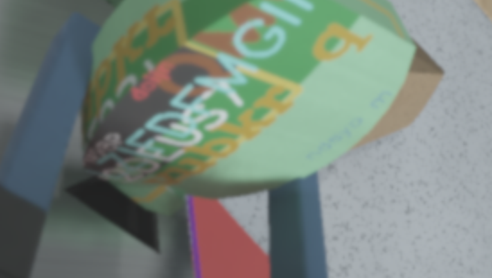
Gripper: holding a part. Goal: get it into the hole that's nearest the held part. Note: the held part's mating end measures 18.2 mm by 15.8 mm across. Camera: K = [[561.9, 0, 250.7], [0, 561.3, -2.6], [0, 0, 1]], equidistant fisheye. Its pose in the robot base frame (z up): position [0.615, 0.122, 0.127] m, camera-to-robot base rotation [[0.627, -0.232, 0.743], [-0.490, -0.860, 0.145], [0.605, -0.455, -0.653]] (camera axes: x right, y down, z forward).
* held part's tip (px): (129, 182)
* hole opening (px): (126, 197)
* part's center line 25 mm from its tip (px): (202, 121)
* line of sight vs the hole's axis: 30.6 degrees
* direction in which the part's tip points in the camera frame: [-0.65, 0.63, 0.42]
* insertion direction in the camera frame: [-0.59, 0.54, 0.60]
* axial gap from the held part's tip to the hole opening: 1.6 mm
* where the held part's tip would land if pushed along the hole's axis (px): (126, 184)
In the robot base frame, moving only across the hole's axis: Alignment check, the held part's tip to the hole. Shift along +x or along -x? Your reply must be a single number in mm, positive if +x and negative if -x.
-1.6
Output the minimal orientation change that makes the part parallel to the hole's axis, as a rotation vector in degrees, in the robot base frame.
[5, -11, 1]
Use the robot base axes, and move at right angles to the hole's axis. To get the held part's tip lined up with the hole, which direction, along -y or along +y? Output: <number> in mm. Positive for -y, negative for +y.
+2.3
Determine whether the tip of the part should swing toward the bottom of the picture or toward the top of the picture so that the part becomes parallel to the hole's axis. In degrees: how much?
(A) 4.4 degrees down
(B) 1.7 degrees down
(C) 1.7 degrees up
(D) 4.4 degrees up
D
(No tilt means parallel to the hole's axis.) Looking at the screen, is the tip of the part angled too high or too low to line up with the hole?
Too low
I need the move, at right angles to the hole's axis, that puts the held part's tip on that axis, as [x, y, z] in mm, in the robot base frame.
[-1.6, -2.3, 0.3]
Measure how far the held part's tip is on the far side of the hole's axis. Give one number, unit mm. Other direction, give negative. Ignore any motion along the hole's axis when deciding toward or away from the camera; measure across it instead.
+1.7
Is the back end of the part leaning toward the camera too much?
No
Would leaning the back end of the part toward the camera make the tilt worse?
No
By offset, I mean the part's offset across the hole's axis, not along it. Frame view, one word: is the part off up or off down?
up
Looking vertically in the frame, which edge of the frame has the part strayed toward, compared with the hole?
The top edge
